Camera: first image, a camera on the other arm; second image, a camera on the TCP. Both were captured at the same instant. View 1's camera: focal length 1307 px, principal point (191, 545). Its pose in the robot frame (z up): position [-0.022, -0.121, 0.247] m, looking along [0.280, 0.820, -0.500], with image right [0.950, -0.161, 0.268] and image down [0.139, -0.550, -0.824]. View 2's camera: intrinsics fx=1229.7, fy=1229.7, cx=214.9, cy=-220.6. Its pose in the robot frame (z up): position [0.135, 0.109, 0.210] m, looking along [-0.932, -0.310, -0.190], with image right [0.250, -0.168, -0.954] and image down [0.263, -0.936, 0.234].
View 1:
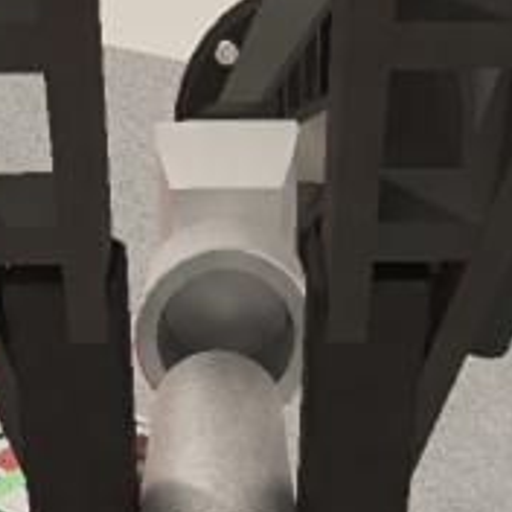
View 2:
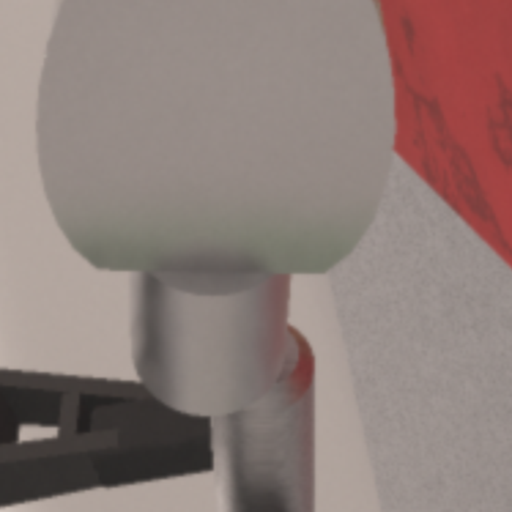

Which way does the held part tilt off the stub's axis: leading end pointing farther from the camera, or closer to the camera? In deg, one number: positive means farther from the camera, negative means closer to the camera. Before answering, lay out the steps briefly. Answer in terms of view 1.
Leading end at (225, 338)
50 mm back along its center line: (226, 249)
If it were straight, that would be at (223, 229)
The difference has a component of 20.4 px farther from the camera
At about 7.32 px/mm, that's 20.4 / 7.32 = 2.8 mm
Its back end leans asin(2.8 / 50) = 3° that way, so its leading end points closer to the camera
So: -3

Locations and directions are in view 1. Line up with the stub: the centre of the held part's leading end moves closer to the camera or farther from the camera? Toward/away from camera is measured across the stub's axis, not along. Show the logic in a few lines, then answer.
View 1: leading end at (225, 338), stub at (217, 406)
View 2: leading end at (208, 345), stub at (261, 352)
Let g be the gap along the axis, d the offset away from view 1's camera, and s the offset to the right in view 1
s ≈ 0.9 mm
In view 1 it looks 6.9 mm out along the axis: 0.34 g - 0.94 d + 0.01 s = 6.9
In view 2 it looks 0.9 mm out along the axis: 0.59 g - 0.8 s = 0.9
Solving: g = 2.7 mm, d = -6.3 mm
So: Farther

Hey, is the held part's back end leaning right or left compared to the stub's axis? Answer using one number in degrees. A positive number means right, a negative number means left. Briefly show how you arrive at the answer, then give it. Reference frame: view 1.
Leading end at (225, 338)
50 mm back along its center line: (226, 249)
If it were straight, that would be at (223, 229)
The difference has a component of 3.2 px right
At about 7.32 px/mm, that's 3.2 / 7.32 = 0.4 mm
Its back end leans asin(0.4 / 50) = 0° that way
So: 0
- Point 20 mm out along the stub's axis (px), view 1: (217, 347)
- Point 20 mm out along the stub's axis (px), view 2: (258, 237)
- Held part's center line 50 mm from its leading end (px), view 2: (217, 22)
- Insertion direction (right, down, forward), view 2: [0.03, 0.88, 0.48]
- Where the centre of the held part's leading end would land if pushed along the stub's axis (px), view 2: (209, 359)
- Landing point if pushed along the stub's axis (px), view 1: (225, 346)

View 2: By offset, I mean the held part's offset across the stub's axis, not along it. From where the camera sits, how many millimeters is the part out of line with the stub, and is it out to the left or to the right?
6.4 mm, to the left

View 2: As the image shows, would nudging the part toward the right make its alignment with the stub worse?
No
